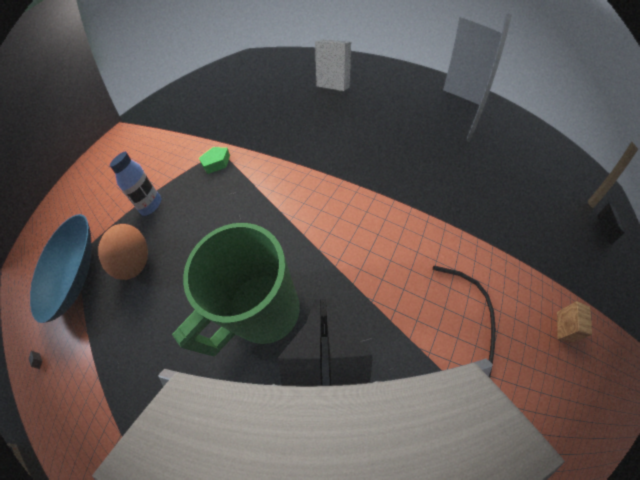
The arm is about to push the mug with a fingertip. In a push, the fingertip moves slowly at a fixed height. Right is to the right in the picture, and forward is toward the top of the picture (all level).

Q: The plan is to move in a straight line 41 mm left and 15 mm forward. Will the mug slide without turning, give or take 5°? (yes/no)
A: no
